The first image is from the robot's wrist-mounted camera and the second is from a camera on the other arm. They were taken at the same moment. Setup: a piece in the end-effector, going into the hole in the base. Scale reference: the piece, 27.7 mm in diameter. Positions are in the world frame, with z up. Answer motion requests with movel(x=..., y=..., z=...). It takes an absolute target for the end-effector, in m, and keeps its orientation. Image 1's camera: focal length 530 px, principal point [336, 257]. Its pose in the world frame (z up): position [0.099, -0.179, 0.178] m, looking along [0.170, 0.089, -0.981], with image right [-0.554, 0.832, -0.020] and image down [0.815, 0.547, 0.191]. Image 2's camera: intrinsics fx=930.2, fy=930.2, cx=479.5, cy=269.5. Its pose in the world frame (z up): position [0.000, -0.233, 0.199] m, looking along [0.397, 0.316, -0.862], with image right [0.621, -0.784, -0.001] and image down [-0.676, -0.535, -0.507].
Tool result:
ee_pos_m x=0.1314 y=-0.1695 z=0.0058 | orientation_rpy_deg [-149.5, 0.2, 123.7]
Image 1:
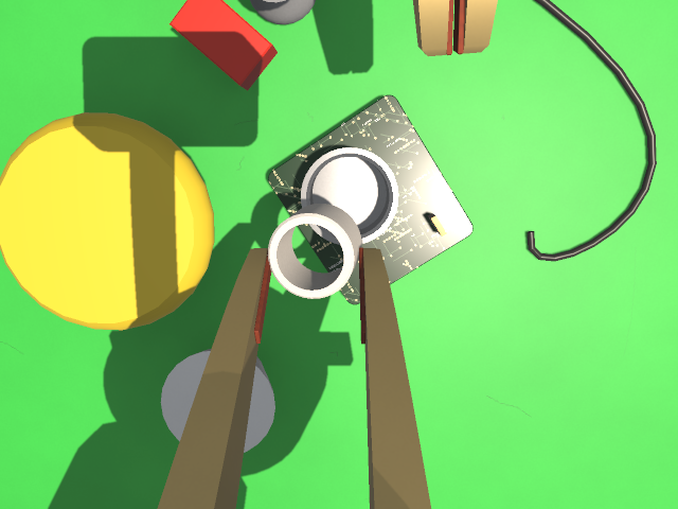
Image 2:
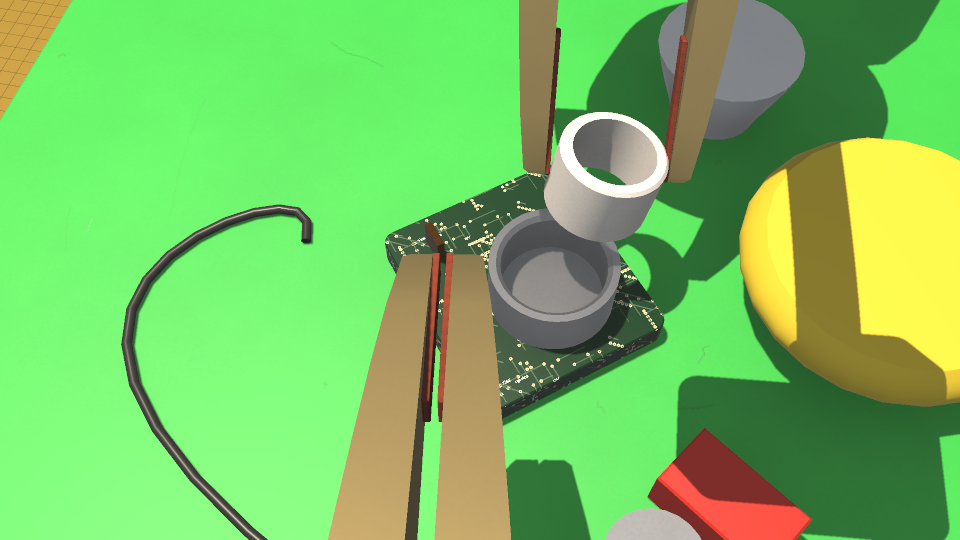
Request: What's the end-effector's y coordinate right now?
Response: -0.1695 m

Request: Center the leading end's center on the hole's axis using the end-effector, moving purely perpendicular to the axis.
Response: movel(x=0.1137, y=-0.1699, z=0.0058)

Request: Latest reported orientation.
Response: [-149.5, 0.2, 123.7]

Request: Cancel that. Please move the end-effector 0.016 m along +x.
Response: movel(x=0.1474, y=-0.1695, z=0.0058)
